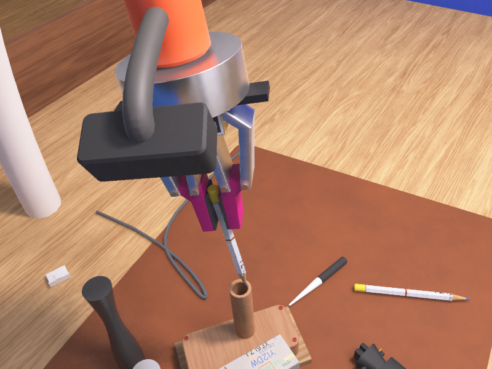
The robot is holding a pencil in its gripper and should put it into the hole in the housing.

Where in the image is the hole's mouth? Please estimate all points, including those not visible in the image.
(240, 288)

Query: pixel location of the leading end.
(245, 285)

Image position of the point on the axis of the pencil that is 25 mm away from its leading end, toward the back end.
(240, 268)

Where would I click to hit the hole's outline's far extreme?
(239, 281)

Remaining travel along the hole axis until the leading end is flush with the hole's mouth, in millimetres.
1.8 mm

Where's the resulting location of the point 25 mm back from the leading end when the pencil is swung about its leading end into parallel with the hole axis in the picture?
(244, 268)

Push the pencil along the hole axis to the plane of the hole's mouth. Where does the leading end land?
(246, 286)

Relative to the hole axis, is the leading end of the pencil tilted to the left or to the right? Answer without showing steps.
Right

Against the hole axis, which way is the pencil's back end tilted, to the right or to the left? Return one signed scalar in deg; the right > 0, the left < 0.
-8

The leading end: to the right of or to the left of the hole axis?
Right

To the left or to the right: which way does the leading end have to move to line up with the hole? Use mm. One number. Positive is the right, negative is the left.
-5.5

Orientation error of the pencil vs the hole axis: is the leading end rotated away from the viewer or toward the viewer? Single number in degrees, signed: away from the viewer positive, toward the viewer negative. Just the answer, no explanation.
-1

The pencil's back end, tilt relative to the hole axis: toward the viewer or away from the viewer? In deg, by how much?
1 deg away
